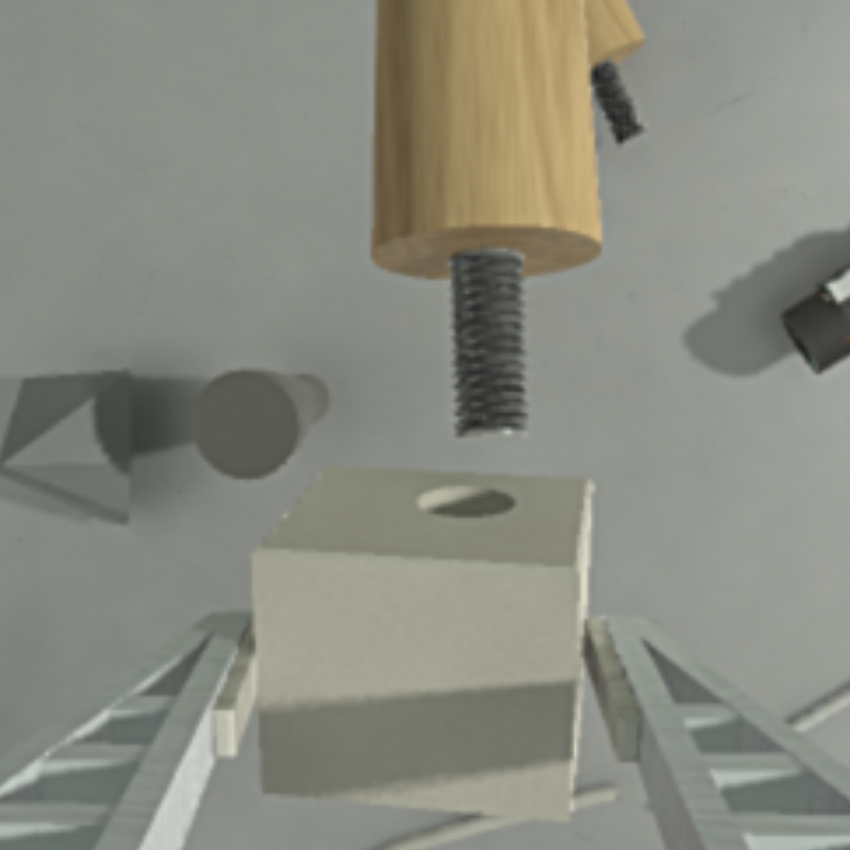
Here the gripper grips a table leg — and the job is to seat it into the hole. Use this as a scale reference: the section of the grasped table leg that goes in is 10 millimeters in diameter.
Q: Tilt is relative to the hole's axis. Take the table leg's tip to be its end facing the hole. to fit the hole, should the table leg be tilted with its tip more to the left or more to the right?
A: left
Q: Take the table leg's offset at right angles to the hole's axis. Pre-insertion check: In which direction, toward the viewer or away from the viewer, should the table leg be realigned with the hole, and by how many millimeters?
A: Toward the viewer, 14.2 mm
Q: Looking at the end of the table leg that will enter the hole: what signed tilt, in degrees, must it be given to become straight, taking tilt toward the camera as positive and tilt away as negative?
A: -20°
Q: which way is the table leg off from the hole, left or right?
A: right
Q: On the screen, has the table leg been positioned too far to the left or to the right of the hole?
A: It has been positioned too far to the right.
